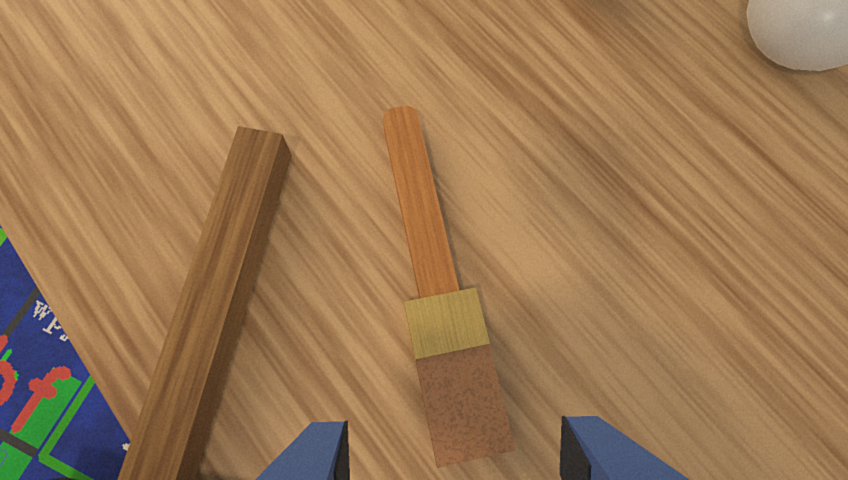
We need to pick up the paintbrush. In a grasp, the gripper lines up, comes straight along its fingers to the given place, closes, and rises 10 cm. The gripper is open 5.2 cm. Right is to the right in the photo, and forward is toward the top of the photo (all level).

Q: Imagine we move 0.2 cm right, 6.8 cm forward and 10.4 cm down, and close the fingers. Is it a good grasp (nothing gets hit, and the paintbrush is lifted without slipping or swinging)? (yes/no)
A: yes

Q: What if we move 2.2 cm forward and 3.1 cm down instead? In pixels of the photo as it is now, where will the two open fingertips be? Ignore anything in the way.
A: (363, 371) and (530, 368)

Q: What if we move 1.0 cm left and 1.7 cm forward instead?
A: (312, 380) and (516, 376)

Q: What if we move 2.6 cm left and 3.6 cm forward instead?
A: (256, 306) and (452, 303)
